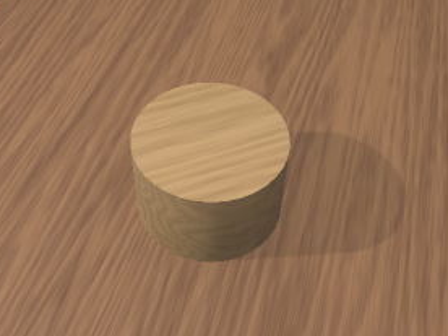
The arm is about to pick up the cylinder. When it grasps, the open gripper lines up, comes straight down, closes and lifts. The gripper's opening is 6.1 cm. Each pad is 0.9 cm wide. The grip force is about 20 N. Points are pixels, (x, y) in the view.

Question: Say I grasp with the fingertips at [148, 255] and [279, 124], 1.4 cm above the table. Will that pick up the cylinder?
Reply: Yes
